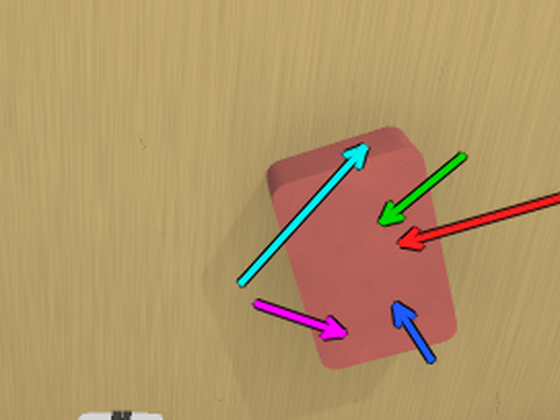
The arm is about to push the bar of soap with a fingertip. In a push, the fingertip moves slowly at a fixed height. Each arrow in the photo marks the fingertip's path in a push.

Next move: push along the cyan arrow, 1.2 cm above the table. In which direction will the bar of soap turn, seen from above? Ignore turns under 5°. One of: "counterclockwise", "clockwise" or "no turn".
clockwise
